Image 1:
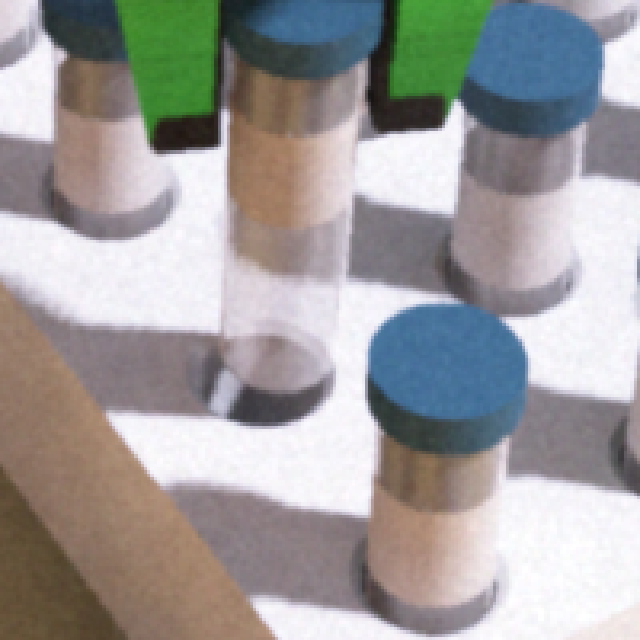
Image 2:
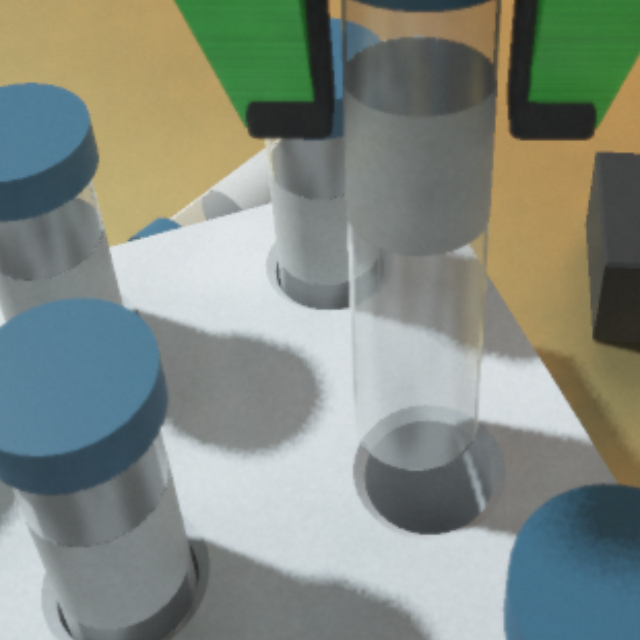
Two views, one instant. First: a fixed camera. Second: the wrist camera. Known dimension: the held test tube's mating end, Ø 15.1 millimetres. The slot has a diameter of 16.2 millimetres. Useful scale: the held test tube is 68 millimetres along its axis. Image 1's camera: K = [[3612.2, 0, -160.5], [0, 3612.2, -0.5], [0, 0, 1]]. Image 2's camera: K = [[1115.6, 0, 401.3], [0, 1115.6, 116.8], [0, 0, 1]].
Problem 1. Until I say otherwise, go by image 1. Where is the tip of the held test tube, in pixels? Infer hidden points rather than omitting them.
x=278, y=348
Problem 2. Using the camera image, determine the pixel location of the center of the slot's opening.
x=261, y=372
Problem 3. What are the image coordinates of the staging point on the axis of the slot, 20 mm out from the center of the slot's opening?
x=265, y=262
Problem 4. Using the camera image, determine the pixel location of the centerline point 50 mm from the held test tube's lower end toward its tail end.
x=296, y=87
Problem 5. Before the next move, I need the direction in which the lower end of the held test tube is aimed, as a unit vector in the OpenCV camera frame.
[0.05, 0.67, 0.74]
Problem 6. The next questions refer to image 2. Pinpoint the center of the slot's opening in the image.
x=429, y=468
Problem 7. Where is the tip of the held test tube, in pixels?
x=415, y=425
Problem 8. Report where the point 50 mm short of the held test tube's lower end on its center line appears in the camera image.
x=420, y=74
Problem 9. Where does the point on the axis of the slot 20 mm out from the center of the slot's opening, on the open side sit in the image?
x=431, y=367
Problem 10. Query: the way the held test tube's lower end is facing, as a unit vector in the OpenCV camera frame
[0.00, 0.84, 0.55]
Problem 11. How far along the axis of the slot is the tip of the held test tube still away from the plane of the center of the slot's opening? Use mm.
6.3 mm
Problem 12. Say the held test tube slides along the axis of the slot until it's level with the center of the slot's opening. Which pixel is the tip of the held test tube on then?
x=415, y=455
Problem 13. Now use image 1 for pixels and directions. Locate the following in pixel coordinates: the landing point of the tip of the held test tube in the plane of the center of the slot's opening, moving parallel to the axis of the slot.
x=276, y=382
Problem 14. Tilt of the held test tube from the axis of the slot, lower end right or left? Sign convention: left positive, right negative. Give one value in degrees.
+1
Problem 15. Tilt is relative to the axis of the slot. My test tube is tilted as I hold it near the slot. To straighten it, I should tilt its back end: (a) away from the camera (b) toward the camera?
a
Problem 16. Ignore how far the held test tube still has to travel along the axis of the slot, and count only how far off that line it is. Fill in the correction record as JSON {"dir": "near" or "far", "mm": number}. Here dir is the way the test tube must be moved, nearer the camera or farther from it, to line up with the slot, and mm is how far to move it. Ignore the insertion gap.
{"dir": "far", "mm": 1.6}
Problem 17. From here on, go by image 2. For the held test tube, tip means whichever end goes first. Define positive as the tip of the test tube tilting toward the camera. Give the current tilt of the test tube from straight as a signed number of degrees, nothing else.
6
